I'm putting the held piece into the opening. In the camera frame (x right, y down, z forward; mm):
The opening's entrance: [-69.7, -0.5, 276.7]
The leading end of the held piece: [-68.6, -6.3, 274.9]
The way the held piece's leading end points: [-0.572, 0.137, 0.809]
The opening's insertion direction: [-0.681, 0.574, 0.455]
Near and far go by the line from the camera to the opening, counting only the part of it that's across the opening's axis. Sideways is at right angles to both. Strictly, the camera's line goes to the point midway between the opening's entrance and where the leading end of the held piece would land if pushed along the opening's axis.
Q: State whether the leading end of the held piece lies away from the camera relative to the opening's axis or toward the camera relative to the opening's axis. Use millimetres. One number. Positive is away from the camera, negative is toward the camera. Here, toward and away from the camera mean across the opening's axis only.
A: 1.2

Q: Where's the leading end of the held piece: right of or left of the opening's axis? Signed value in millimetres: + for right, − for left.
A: -3.5

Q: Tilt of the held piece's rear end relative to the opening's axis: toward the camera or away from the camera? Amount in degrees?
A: toward, 32°
